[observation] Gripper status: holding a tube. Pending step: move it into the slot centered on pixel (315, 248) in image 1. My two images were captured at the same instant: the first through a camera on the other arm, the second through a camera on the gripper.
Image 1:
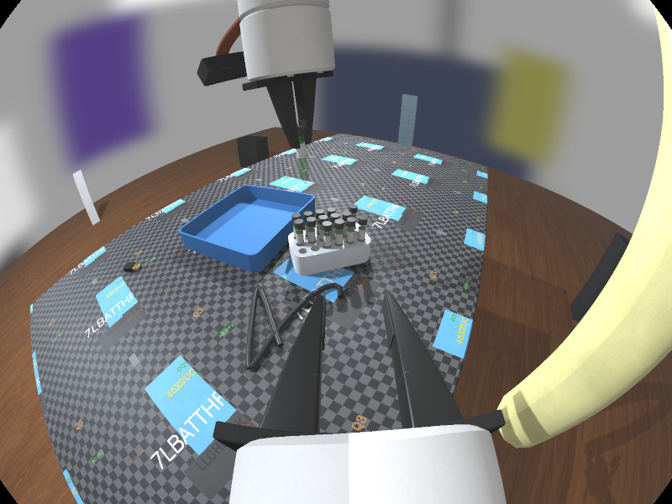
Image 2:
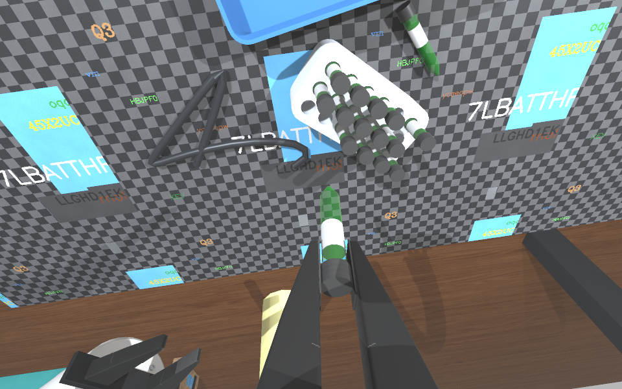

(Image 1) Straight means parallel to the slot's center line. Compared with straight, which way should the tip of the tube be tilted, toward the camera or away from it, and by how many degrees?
Toward the camera, 3°

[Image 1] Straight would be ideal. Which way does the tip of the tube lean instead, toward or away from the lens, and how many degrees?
Away from the lens, 3°

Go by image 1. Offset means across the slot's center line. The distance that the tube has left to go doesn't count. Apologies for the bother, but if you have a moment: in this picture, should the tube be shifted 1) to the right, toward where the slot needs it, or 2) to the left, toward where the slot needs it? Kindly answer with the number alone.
1

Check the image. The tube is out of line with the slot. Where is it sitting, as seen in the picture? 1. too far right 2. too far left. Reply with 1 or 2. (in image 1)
2

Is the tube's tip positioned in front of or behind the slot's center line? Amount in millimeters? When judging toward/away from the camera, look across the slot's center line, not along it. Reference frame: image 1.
in front, 7 mm

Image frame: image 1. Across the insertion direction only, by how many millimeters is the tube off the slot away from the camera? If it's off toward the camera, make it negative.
-7 mm

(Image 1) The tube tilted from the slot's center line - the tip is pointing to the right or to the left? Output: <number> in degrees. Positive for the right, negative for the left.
5

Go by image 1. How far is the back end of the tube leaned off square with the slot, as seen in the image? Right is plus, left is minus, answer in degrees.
-5°

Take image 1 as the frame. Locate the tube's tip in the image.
[305, 183]

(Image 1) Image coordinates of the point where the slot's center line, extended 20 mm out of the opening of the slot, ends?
[314, 234]

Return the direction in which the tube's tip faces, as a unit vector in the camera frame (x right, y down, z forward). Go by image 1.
[0.07, 0.74, 0.67]

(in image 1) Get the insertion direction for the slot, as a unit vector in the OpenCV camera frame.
[-0.01, 0.78, 0.63]

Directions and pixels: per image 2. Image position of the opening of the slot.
[325, 117]

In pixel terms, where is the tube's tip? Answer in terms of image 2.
[328, 187]

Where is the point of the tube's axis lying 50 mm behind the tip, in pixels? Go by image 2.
[335, 267]

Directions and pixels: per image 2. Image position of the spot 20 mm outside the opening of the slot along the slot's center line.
[329, 129]

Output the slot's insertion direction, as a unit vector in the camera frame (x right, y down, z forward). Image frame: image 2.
[-0.09, -0.61, 0.79]

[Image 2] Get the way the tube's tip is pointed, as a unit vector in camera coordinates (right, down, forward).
[0.00, -0.59, 0.81]

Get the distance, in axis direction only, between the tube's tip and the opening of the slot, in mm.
87 mm

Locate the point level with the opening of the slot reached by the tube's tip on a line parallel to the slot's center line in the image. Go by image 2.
[312, 117]

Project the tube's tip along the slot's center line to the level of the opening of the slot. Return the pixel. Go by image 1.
[309, 252]

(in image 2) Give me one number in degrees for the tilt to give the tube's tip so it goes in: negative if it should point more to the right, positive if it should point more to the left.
+5°
